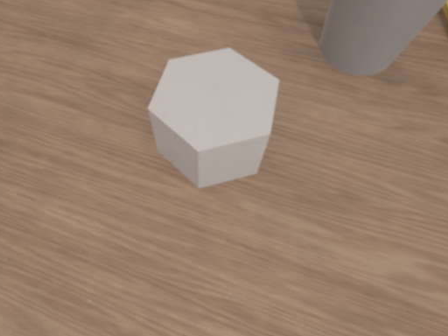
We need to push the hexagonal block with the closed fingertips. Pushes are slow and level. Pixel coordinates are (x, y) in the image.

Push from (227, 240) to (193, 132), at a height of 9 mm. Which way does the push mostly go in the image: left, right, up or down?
up

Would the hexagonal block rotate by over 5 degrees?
Yes.
